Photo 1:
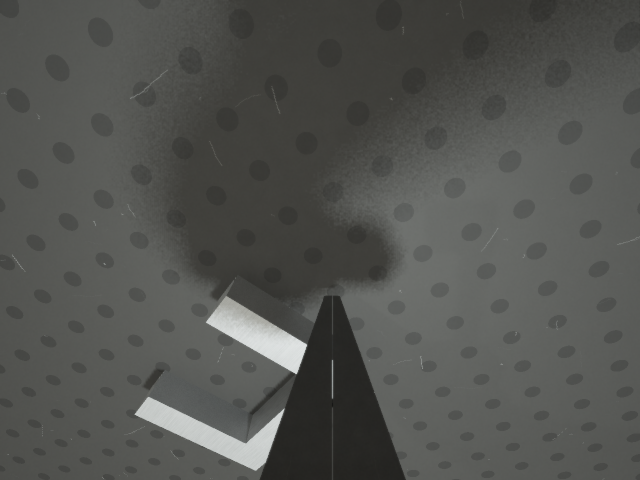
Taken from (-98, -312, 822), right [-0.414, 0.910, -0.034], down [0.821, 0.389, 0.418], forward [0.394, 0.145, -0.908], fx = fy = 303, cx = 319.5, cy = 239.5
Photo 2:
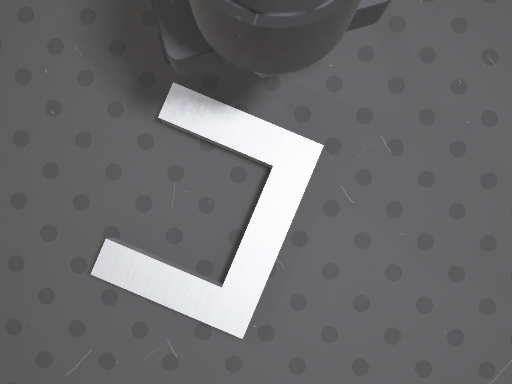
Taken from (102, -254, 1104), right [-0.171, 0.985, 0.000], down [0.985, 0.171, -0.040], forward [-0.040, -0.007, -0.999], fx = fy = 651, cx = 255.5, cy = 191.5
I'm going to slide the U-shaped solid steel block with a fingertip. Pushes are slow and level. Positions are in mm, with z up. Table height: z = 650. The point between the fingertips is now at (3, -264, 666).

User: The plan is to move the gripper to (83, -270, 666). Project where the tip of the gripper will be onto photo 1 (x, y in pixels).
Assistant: (277, 379)

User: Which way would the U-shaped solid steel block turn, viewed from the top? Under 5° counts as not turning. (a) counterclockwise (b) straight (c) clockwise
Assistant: b
